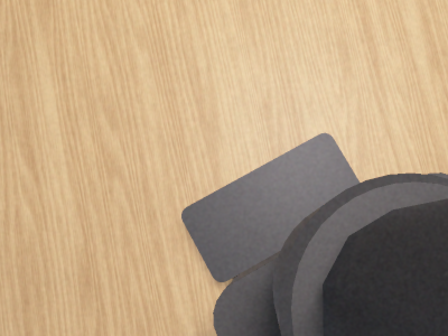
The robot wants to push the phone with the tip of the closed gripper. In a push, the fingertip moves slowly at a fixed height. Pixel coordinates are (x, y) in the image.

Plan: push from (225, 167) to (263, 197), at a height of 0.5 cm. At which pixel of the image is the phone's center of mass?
(274, 206)

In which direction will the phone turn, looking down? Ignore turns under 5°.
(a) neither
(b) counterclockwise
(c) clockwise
a
